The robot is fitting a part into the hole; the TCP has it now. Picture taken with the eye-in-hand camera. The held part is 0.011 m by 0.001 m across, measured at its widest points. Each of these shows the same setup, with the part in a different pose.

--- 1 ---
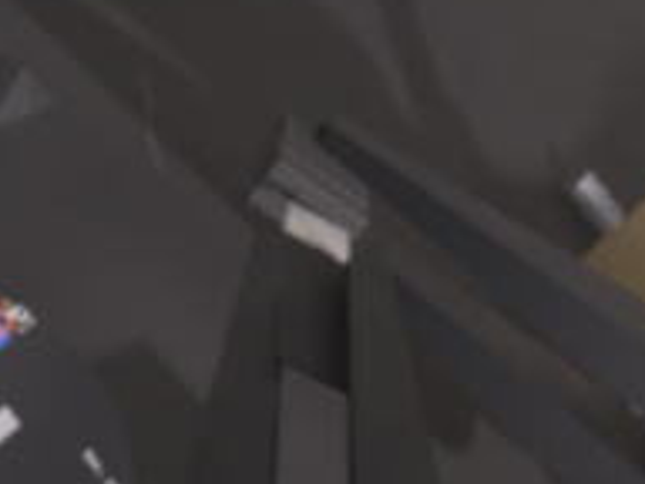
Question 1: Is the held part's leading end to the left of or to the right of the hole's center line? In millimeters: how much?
Right, 1.8 mm
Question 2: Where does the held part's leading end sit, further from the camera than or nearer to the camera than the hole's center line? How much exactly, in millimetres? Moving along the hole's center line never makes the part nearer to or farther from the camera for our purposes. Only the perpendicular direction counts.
Nearer, 3.0 mm
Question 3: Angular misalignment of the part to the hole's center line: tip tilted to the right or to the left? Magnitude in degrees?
Left, 1°
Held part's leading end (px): (317, 219)
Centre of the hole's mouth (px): (306, 211)
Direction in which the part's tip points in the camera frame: [0.04, -0.42, 0.90]

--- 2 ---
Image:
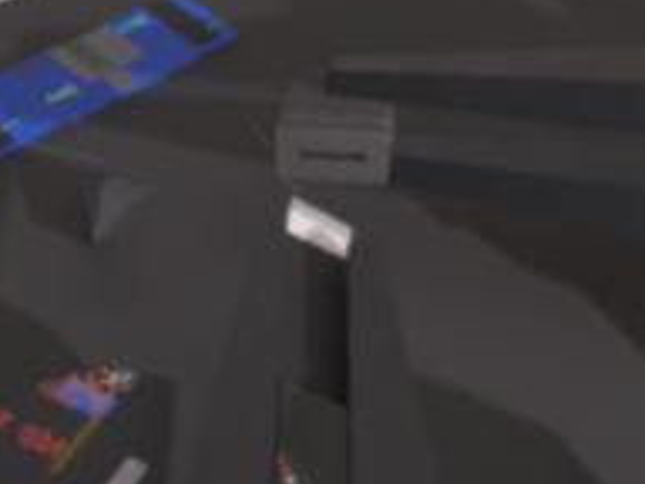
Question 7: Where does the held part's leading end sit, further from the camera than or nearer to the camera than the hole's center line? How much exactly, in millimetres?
Further, 4.6 mm
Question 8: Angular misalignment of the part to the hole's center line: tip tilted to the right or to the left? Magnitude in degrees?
Left, 4°
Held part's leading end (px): (320, 215)
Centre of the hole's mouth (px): (330, 157)
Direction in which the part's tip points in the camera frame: [0.06, -0.48, 0.88]

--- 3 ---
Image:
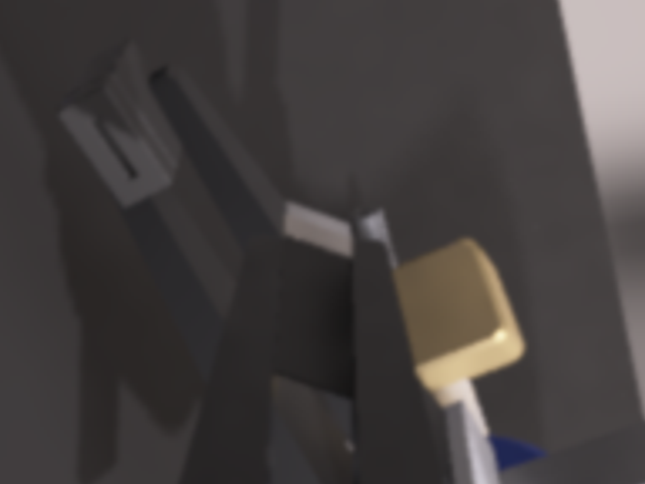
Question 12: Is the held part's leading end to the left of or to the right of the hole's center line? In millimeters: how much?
Right, 34.2 mm
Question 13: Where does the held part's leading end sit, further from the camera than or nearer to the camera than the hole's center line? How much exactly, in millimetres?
Further, 2.8 mm
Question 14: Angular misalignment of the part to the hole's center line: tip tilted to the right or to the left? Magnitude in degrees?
0°
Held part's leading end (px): (317, 216)
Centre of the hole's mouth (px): (113, 148)
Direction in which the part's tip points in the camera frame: [0.03, -0.47, 0.88]

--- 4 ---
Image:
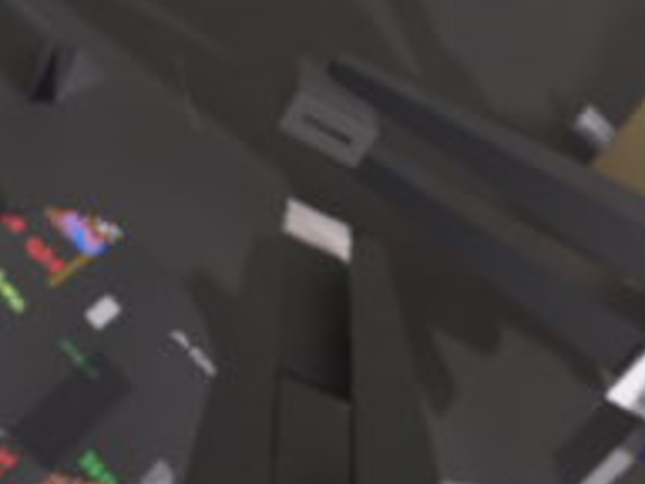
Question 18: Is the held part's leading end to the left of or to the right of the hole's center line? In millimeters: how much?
Left, 1.3 mm
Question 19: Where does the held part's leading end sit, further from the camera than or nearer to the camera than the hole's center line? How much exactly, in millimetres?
Nearer, 7.5 mm
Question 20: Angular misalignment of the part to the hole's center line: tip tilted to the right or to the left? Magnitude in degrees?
0°
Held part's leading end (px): (317, 216)
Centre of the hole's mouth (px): (326, 130)
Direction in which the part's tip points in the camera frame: [0.03, -0.47, 0.88]

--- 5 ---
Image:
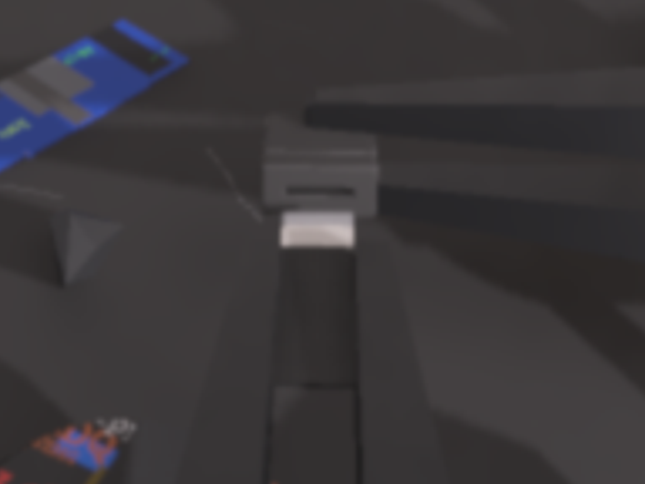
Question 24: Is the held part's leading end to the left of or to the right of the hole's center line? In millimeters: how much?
0.0 mm
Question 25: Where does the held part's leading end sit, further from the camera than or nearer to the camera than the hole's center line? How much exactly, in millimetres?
0.0 mm
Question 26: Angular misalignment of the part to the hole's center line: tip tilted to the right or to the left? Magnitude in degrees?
0°
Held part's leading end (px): (318, 216)
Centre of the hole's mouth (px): (318, 192)
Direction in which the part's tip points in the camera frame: [0.03, -0.47, 0.88]

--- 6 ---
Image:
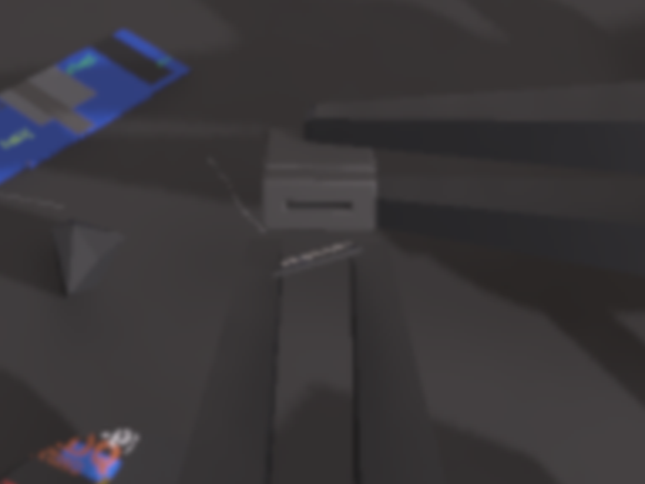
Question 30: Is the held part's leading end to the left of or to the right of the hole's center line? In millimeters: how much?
Right, 0.1 mm
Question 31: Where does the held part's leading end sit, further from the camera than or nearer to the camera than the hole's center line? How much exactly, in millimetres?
Further, 2.6 mm
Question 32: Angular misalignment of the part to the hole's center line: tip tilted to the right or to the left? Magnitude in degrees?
0°
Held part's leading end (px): (317, 255)
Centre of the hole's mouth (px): (318, 206)
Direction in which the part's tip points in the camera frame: [0.02, 0.03, 1.00]

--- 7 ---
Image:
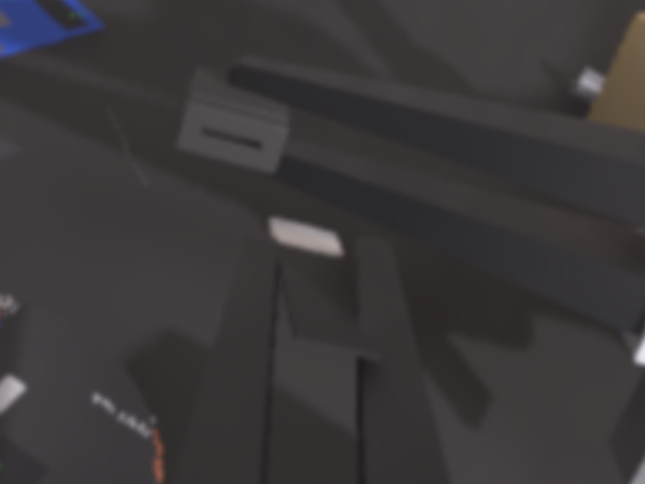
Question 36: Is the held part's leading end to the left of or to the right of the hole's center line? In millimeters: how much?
Right, 13.0 mm
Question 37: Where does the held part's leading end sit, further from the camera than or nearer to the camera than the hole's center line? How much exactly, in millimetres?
Further, 3.6 mm
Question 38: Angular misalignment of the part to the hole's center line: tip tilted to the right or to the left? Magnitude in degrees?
Left, 4°
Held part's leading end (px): (301, 228)
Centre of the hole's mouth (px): (230, 139)
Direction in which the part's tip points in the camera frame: [-0.09, -0.31, 0.95]

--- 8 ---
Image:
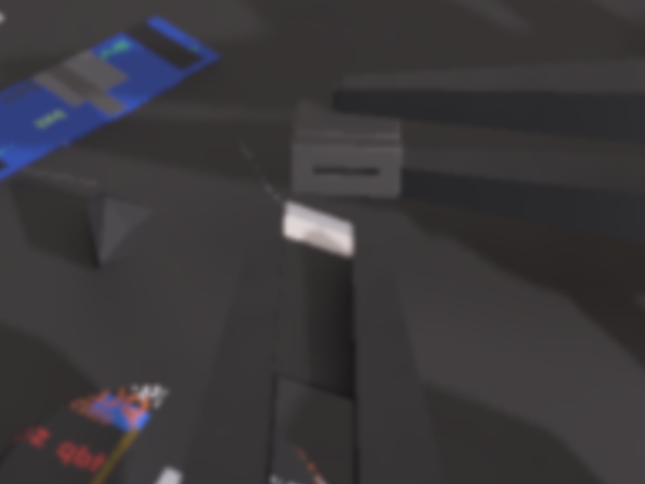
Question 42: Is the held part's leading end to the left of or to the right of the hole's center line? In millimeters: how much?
Left, 4.0 mm
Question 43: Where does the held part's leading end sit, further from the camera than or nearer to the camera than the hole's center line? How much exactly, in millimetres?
Nearer, 0.2 mm
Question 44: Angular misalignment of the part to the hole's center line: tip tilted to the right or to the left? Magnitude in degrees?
Left, 2°
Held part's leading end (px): (318, 216)
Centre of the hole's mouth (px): (344, 172)
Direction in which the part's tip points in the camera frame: [0.03, -0.47, 0.88]
